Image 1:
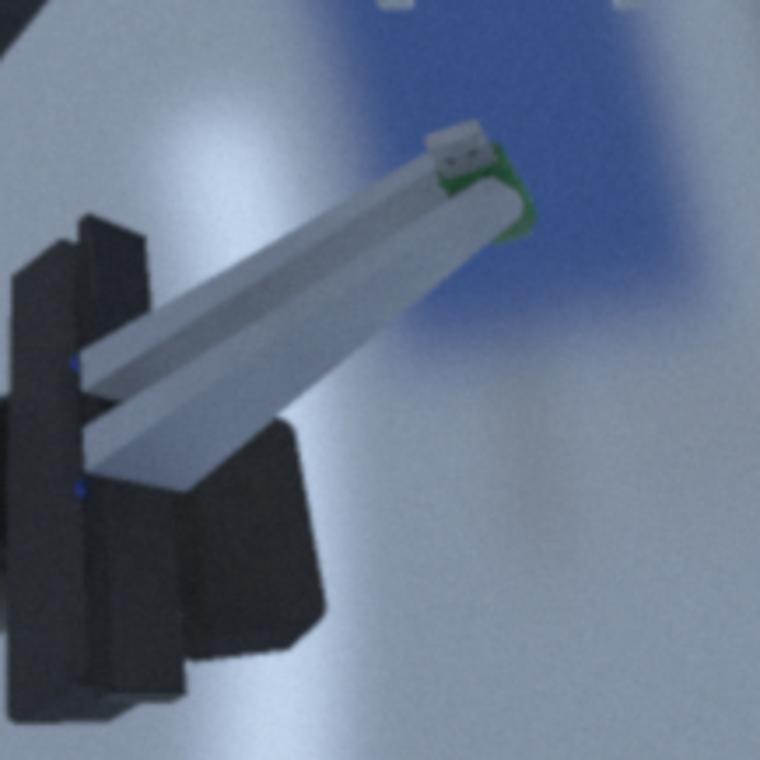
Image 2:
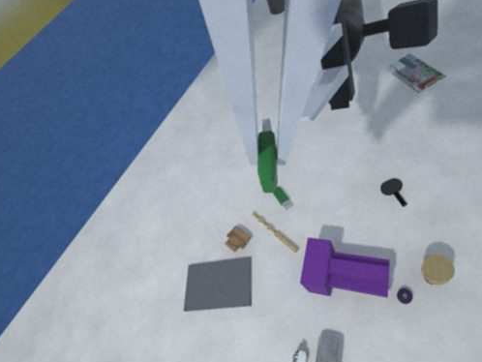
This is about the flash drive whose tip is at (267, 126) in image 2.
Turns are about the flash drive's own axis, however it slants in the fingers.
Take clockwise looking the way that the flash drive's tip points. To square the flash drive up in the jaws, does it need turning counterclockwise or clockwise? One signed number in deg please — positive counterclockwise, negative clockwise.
-7
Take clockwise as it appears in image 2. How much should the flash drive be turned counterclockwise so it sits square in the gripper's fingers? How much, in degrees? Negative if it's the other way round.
-7
